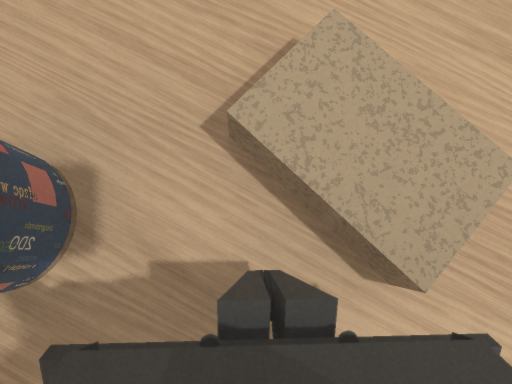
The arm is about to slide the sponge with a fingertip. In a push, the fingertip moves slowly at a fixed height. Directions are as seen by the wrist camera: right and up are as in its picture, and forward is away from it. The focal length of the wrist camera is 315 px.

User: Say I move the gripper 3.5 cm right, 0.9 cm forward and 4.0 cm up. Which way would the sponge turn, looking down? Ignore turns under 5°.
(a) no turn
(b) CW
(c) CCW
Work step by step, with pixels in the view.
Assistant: The push goes from [263, 279] to [343, 181].
In the view, it goes mostly up.
The center of mass is at [362, 150]. Projected to the push's height, it's at [369, 145].
The push's line passes through the center of mass.
Pushing up, through the center of mass, slides it with almost no turn.
Answer: a

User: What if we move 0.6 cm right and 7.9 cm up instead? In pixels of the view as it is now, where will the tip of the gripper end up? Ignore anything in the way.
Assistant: [277, 86]
